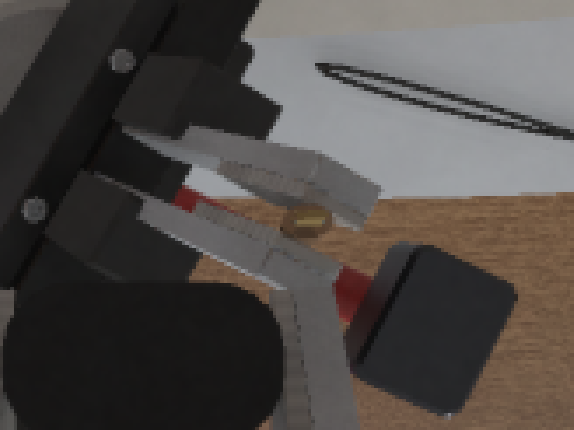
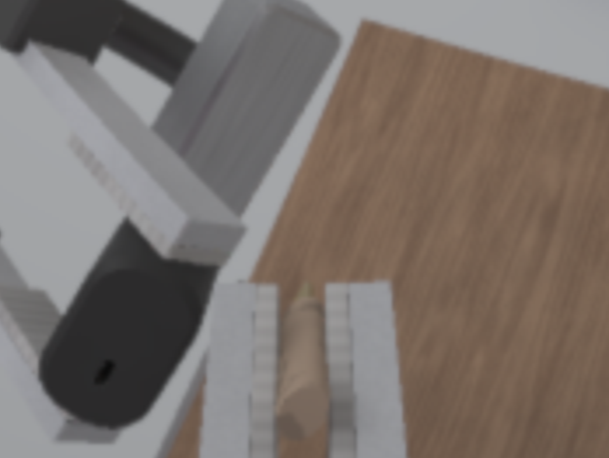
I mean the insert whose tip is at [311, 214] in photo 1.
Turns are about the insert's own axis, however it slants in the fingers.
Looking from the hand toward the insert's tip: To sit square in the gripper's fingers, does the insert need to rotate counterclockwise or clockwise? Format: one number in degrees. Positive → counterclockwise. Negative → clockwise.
29

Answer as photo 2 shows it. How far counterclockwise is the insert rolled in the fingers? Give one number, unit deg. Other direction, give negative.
-29
